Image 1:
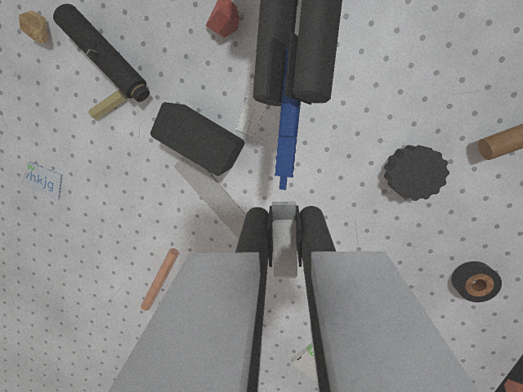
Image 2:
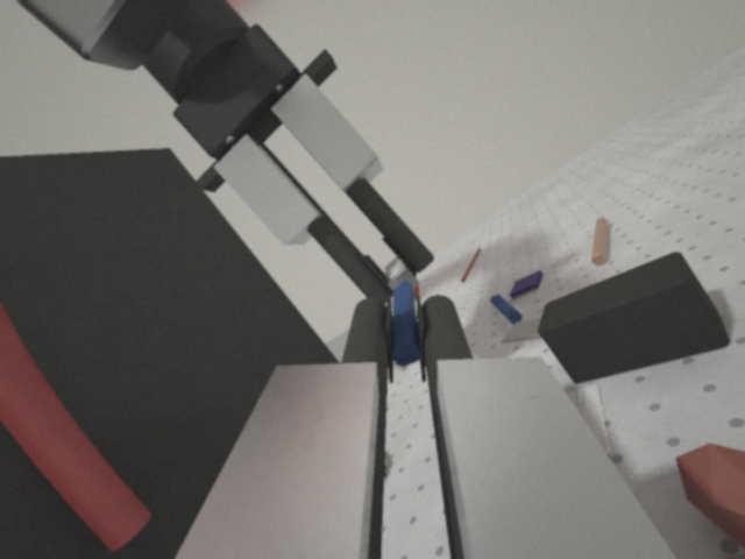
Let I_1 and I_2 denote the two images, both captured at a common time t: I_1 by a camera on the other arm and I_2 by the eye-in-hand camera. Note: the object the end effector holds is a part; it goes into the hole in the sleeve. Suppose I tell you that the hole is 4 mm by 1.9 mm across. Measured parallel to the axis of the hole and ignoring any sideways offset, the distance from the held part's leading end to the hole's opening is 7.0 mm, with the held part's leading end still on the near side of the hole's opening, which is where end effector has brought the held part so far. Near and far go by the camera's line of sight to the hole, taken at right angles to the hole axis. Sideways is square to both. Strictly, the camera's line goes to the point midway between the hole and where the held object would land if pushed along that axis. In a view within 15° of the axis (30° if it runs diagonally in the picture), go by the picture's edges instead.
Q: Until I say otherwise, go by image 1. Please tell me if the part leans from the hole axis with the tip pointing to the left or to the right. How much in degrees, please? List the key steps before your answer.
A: Tip at (282, 189)
30 mm back along its center line: (288, 126)
If it were straight, that would be at (280, 126)
The difference has a component of 7.7 px to the right
At about 2.13 px/mm, that's 7.7 / 2.13 = 3.6 mm
Its back end leans asin(3.6 / 30) = 7° that way, so its tip points to the left
So: Left, 7°

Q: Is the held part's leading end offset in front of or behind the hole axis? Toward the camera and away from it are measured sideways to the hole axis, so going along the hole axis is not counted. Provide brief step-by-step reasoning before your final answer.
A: Image 1: tip at (282, 189), hole at (283, 203)
Image 2: tip at (403, 283), hole at (404, 283)
Let g be the gap along the axis, d the offset away from image 1's camera, and s the offset to the right in image 1
s ≈ -0.5 mm
In image 1 it looks 6.5 mm out along the axis: 0.99 g + 0.16 d = 6.5
In image 2 it looks -0.4 mm out along the axis: 0.28 g + 0.9 d + 0.34 s = -0.4
Solving: g = 7.0 mm, d = -2.4 mm
So: In front

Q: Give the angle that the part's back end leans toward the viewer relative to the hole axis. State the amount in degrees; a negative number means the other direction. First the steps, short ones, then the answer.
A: If it were straight, the part would be seen about 83° from end-on
It's seen about 84° from end-on
Its back end leans 84 - 83 = 1° away from the viewer, so its tip points toward the viewer
So: -1
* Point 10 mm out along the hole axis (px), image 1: (283, 183)
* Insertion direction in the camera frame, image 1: [0.03, 0.99, 0.15]
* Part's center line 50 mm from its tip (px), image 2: (405, 333)
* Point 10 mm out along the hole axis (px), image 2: (406, 289)
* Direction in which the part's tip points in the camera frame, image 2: [0.04, -0.34, 0.94]
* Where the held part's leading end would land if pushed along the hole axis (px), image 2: (401, 279)
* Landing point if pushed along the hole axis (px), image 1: (282, 203)
